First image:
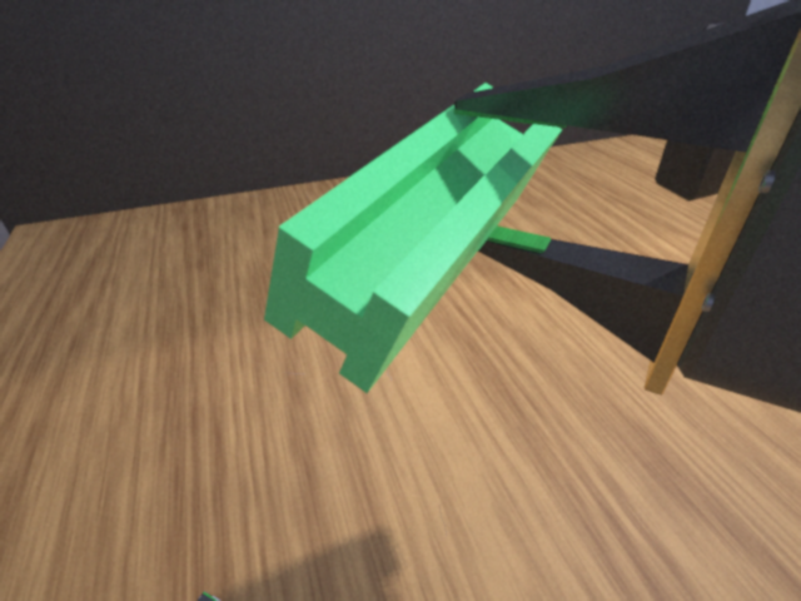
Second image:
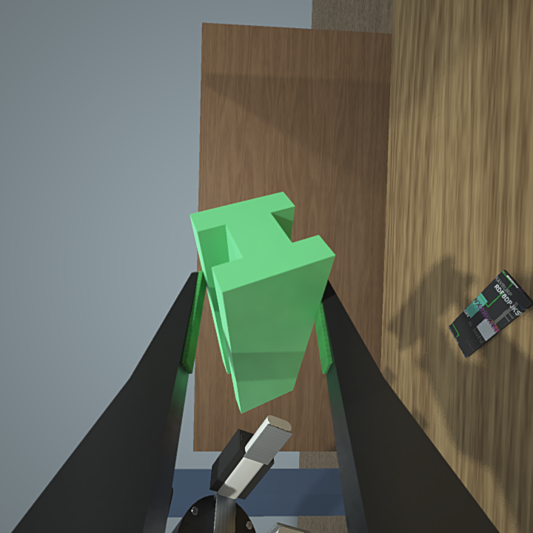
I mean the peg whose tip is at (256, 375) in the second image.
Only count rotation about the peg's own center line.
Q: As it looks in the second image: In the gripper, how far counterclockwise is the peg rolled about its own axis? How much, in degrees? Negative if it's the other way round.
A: 23.2
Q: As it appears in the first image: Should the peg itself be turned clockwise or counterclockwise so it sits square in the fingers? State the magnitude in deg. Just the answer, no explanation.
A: 23.2° counterclockwise
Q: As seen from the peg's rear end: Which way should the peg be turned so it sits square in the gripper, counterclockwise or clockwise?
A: Clockwise
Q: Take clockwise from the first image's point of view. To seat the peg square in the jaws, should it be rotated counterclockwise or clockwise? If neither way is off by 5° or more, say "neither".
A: Counterclockwise
